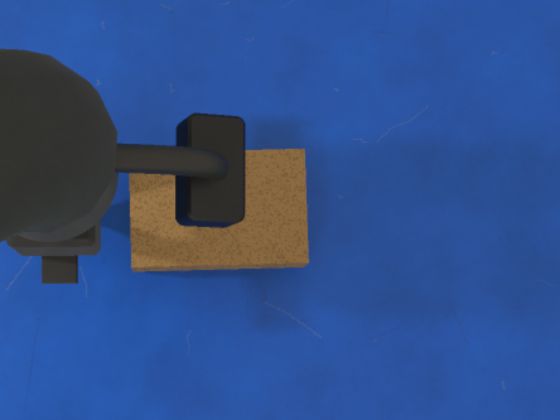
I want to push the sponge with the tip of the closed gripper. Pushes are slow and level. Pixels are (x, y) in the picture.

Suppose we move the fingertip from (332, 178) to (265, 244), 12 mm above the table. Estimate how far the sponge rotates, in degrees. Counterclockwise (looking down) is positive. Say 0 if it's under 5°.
-19
